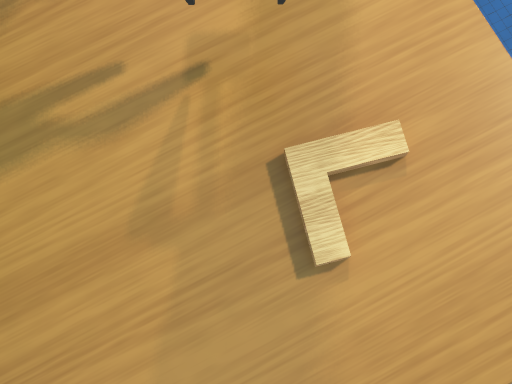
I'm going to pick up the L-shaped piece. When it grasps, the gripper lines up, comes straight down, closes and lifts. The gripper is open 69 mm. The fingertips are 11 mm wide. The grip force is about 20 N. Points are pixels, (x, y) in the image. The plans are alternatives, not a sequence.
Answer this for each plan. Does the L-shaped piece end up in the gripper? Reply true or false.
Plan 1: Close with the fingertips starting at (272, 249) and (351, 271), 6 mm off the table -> false
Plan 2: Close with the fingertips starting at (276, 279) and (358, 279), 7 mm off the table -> false
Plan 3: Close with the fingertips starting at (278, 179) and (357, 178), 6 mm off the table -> true
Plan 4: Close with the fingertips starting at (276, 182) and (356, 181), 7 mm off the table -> true
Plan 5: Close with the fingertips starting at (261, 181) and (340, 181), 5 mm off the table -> true
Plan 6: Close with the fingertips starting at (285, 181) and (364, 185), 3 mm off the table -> true
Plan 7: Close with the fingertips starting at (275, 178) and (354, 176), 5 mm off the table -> true
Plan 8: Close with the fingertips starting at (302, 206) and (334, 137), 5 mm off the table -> false
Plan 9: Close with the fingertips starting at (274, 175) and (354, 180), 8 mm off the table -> true
